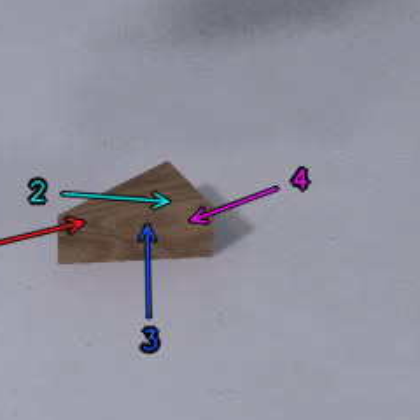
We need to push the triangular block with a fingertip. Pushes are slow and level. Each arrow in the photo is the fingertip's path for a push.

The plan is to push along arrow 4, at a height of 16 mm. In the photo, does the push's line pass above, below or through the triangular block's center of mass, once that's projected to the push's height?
Below it

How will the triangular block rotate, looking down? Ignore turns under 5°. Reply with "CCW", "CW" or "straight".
CW
